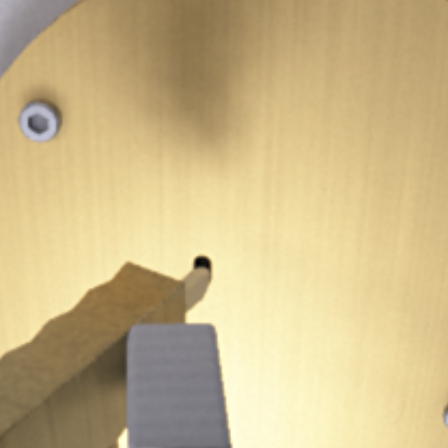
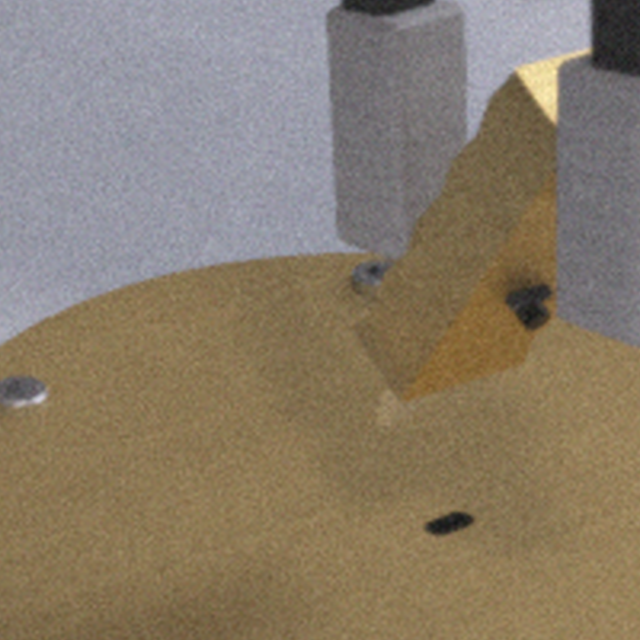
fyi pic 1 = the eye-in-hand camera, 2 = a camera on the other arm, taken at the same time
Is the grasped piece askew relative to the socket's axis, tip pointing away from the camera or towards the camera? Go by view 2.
Away
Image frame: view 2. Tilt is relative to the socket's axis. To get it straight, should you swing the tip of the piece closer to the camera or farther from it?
closer
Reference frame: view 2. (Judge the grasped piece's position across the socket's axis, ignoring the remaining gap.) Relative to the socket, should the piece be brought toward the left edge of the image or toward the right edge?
It should be brought toward the right edge.
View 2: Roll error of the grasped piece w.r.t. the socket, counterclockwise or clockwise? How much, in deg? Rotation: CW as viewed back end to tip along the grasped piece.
0.0°
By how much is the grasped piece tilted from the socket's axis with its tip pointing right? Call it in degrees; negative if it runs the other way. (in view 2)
-19.2
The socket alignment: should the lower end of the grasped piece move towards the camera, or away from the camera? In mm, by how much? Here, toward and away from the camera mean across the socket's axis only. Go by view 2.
Away, 3 mm
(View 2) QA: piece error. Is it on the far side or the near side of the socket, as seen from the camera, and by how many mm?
Near side, 3 mm
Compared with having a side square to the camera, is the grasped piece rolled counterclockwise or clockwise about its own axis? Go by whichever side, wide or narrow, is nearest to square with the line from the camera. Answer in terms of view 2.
Clockwise
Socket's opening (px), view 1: (202, 271)
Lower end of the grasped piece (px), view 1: (205, 277)
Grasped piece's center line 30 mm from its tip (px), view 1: (48, 411)
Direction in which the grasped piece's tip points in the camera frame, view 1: [0.53, -0.40, 0.75]
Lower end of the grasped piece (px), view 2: (390, 418)
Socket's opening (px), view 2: (449, 523)
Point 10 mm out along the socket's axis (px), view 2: (460, 430)
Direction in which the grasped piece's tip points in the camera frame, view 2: [-0.23, 0.46, 0.86]
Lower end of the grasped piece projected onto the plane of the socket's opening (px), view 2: (379, 536)
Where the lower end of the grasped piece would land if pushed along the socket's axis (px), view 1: (215, 229)
